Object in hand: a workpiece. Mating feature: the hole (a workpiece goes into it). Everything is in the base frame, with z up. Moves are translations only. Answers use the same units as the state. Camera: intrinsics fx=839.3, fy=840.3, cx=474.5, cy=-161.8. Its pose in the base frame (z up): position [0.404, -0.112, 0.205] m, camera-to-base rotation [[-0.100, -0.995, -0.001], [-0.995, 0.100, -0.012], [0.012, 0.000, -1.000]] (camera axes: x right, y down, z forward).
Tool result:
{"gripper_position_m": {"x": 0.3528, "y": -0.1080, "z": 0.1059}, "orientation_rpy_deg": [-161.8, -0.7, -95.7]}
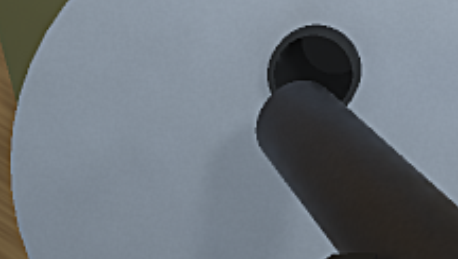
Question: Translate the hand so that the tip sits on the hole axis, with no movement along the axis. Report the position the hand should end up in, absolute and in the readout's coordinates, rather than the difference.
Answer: {"x": 0.3570, "y": -0.1086, "z": 0.1059}

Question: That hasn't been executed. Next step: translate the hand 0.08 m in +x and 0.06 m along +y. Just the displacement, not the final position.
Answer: {"x": 0.0800, "y": 0.0600, "z": 0.0000}
